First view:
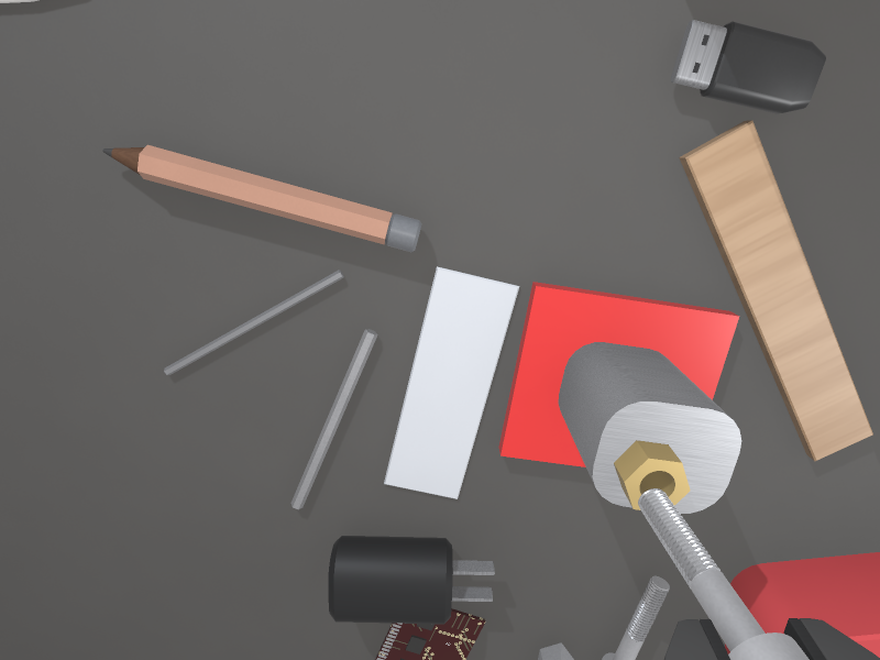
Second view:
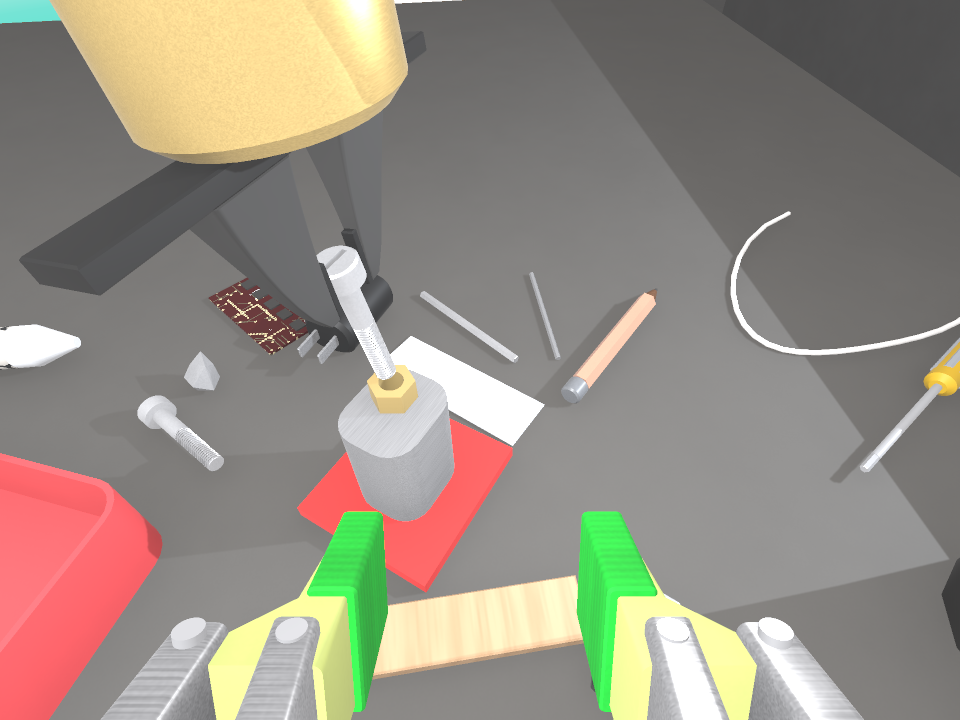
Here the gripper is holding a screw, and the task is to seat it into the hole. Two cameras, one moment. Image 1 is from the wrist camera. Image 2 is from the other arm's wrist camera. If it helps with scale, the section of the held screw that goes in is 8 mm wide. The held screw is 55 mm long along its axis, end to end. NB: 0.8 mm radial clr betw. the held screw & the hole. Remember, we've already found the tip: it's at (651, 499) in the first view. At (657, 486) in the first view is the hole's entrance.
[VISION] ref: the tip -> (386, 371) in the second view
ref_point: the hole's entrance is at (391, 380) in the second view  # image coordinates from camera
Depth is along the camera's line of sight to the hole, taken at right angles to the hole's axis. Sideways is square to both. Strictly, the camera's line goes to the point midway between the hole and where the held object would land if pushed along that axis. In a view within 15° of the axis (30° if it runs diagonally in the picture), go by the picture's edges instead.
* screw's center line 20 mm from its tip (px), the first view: (689, 556)
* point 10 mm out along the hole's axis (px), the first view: (671, 508)
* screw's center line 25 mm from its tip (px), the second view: (365, 327)
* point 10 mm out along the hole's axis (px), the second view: (387, 362)
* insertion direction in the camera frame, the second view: [0.02, 0.68, 0.73]
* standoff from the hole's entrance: 2.0 mm
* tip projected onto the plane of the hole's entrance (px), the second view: (387, 375)
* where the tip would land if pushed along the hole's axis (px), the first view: (649, 495)

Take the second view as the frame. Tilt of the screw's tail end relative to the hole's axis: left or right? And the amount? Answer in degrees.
8° left

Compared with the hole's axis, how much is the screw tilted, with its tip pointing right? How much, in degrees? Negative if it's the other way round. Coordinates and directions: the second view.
8

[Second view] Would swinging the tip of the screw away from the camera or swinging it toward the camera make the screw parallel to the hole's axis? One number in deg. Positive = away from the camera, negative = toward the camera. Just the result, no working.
-2

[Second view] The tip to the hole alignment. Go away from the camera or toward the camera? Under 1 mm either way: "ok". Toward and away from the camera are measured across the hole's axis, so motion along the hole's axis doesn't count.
toward
